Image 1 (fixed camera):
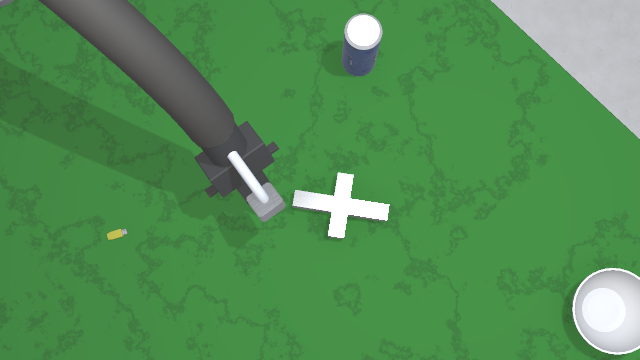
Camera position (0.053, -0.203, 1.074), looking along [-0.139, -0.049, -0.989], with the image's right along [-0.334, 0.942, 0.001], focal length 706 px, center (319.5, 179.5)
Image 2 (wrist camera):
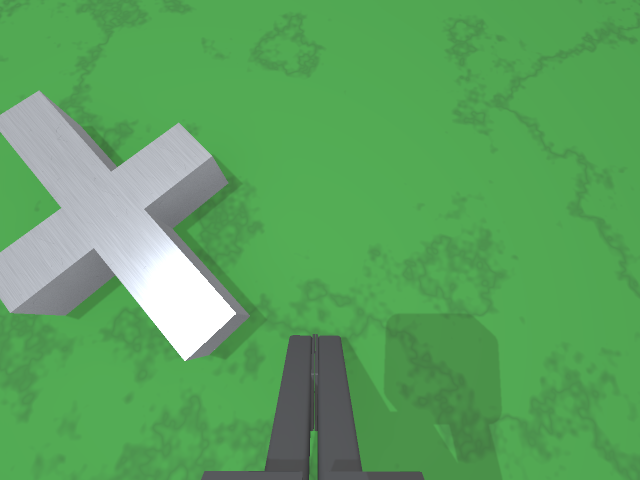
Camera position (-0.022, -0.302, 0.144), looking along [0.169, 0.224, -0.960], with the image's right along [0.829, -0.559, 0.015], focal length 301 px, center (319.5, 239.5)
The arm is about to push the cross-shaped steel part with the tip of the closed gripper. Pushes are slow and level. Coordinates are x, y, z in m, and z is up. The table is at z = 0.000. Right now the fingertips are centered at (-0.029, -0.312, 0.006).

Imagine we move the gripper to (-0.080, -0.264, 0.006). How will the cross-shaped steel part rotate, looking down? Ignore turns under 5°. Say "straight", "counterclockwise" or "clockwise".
clockwise
